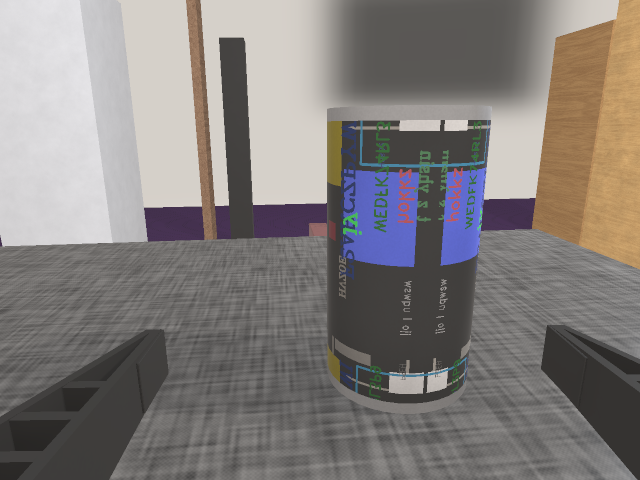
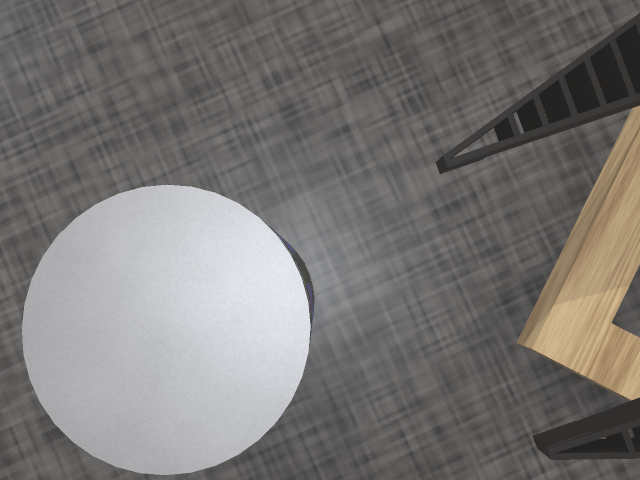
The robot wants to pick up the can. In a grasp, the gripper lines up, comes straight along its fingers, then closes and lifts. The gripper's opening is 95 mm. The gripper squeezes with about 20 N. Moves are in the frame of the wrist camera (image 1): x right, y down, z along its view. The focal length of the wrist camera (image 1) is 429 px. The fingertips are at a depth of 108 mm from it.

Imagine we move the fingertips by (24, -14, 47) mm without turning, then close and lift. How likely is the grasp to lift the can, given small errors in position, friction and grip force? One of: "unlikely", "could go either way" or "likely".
unlikely

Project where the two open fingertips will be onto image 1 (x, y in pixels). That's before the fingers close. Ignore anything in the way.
(278, 278) and (540, 275)

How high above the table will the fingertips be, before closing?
62 mm

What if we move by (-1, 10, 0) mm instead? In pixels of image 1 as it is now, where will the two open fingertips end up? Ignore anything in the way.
(163, 390) and (541, 385)

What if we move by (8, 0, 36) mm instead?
(228, 323) and (510, 320)
